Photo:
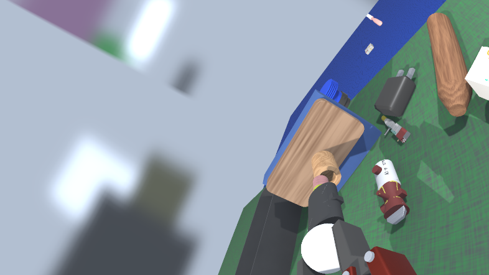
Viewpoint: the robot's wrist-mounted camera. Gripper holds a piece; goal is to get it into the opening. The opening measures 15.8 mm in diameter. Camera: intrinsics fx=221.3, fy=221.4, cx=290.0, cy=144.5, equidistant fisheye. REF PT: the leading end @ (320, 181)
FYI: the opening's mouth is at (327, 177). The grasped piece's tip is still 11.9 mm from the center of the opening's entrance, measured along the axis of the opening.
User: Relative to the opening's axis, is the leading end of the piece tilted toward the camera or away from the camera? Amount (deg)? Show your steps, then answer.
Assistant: Leading end at (320, 181)
50 mm back along its center line: (325, 223)
If it were straight, that would be at (328, 219)
The difference has a component of 2.7 px away from the camera
At about 1.02 px/mm, that's 2.7 / 1.02 = 2.6 mm
Its back end leans asin(2.6 / 50) = 3° that way, so its leading end points toward the camera
=> Toward, 3°
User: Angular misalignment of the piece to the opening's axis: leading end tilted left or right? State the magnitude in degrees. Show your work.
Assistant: Leading end at (320, 181)
50 mm back along its center line: (325, 223)
If it were straight, that would be at (328, 219)
The difference has a component of 4.6 px left
At about 1.44 px/mm, that's 4.6 / 1.44 = 3.2 mm
Its back end leans asin(3.2 / 50) = 4° that way, so its leading end points right
=> Right, 4°
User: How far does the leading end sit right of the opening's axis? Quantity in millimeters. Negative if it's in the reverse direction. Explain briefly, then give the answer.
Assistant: Leading end at (320, 181), opening at (327, 177)
Gap along the axis ≈ 11.9 mm
Pushed straight in, it lands at (319, 174)
Its miss has a component of 7.6 px left
Scale that way ≈ 1.07 px/mm
Offset = 7.6 / 1.07 = 7.1 mm
=> -7.1
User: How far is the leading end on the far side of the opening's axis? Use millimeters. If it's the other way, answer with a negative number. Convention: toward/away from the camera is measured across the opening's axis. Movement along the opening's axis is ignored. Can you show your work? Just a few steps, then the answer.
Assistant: Leading end at (320, 181), opening at (327, 177)
Gap along the axis ≈ 11.9 mm
Pushed straight in, it lands at (319, 174)
Its miss has a component of 5.8 px toward the camera
Scale that way ≈ 0.9 px/mm
Offset = 5.8 / 0.9 = 6.4 mm
=> -6.4
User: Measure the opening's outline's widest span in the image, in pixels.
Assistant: 17 px
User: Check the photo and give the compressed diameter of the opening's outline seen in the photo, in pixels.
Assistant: 14 px
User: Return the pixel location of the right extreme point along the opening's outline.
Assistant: (335, 175)
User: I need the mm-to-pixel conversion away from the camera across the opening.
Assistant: 0.9
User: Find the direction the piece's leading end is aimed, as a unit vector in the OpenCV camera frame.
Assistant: [0.05, -0.45, 0.89]
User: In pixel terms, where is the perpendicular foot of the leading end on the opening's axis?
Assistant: (329, 184)
